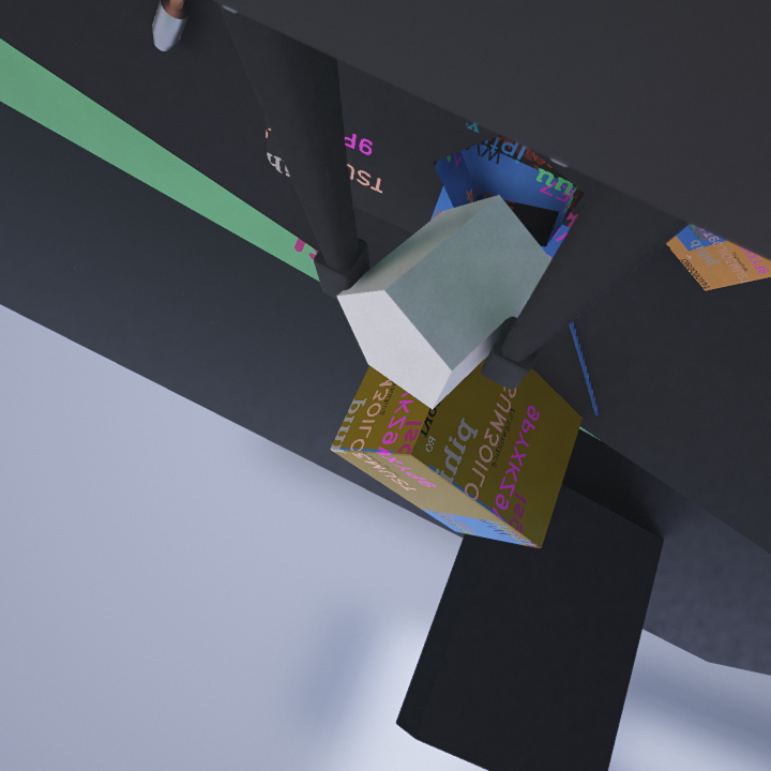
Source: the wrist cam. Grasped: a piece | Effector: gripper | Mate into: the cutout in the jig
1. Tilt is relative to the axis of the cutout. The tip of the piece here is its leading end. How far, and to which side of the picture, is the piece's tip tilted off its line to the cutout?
21° to the right

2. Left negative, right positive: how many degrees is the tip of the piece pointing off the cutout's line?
21°

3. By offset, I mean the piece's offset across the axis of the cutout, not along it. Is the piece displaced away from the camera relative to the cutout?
Yes

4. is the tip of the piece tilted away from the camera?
yes

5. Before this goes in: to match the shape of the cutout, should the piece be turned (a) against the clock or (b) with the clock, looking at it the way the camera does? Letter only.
b

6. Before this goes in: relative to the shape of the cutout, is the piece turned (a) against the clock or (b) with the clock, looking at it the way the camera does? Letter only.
a

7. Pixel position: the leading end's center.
(496,256)

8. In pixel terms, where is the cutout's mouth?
(505,195)

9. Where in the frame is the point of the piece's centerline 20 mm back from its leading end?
(450,297)

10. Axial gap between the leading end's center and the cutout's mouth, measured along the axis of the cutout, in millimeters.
17.4 mm

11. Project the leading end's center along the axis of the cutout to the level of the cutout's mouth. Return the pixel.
(516,209)

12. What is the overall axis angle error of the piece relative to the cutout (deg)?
22
